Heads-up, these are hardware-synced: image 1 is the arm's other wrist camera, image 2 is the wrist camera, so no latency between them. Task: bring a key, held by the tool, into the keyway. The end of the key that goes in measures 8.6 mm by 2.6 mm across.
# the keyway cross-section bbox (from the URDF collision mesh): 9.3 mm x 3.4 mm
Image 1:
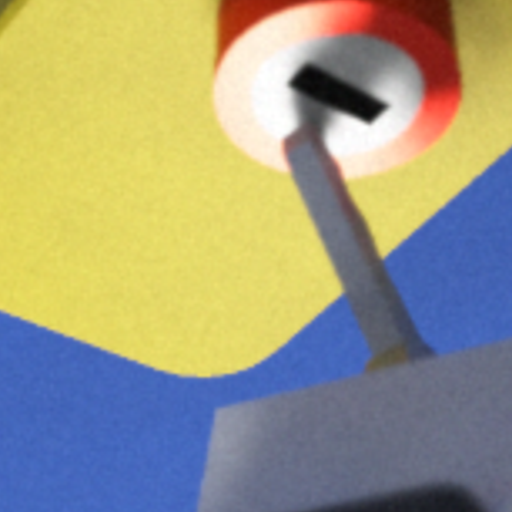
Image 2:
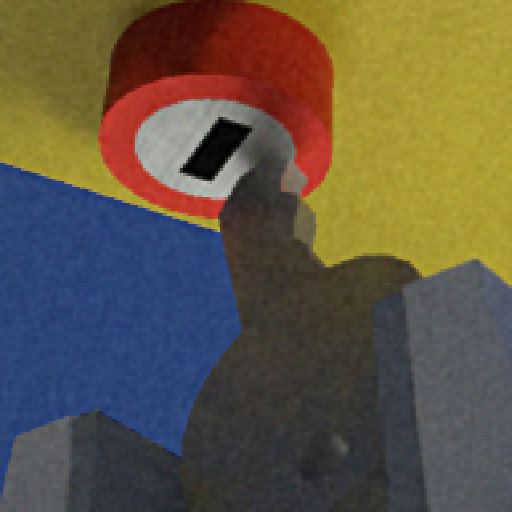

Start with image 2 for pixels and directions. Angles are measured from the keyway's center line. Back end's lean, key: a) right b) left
a
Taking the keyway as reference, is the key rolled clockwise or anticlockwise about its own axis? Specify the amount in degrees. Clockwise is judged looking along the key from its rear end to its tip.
clockwise, 28.6 degrees
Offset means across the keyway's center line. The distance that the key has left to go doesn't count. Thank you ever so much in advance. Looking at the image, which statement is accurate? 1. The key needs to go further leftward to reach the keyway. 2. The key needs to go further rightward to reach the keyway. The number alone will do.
1
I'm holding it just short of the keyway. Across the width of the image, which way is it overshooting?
To the right.
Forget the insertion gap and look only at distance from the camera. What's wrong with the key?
Too far from the camera.
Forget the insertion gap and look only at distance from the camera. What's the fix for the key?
Move it toward the camera.
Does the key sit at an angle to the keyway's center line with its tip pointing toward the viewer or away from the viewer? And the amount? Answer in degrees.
away, 25.6 degrees
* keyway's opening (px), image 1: (338, 94)
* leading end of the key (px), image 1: (299, 132)
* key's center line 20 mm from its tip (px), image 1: (397, 344)
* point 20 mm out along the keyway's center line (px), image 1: (348, 290)
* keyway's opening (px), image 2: (215, 150)
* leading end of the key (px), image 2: (259, 178)
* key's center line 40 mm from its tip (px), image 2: (343, 485)
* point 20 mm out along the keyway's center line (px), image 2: (197, 355)
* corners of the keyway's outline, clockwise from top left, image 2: (219, 115), (253, 127), (211, 182), (177, 171)
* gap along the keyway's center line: 1 mm
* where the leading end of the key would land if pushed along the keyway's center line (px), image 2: (259, 169)
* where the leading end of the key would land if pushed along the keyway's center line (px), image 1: (299, 123)
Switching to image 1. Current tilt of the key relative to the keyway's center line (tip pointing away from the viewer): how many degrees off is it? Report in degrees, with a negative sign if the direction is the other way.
-17.1
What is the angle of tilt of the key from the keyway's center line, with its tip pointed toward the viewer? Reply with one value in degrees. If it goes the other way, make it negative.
+17.1
